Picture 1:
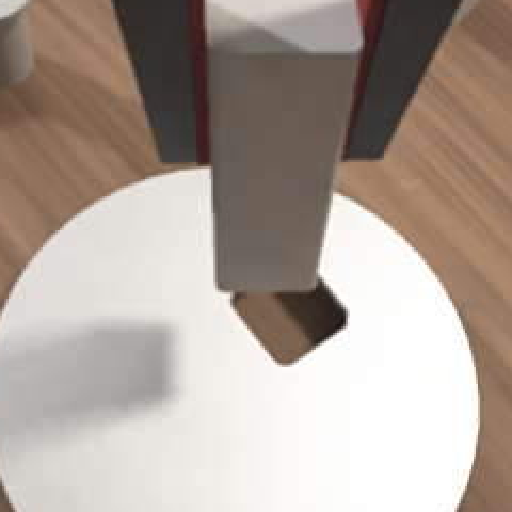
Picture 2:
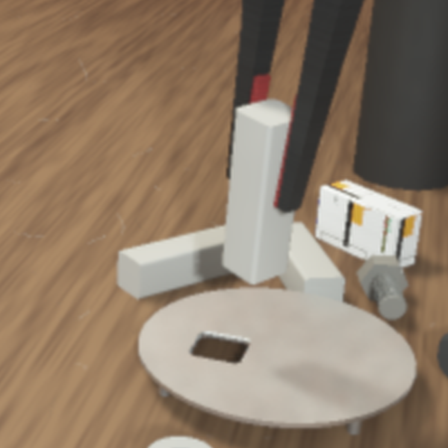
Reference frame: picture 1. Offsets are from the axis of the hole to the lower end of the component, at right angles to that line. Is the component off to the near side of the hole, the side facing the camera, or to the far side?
near

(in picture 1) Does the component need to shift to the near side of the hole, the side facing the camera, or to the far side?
far

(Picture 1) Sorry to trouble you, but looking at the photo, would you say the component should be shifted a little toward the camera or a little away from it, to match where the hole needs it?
away

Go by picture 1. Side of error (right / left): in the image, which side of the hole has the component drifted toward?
Left

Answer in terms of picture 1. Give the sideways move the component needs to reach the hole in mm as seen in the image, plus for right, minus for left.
+9 mm

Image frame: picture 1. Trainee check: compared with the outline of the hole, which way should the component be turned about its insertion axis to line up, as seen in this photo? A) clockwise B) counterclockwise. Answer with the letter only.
B

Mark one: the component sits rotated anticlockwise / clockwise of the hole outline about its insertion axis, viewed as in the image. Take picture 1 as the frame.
clockwise

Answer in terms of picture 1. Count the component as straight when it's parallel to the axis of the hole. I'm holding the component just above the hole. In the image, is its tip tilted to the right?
Yes
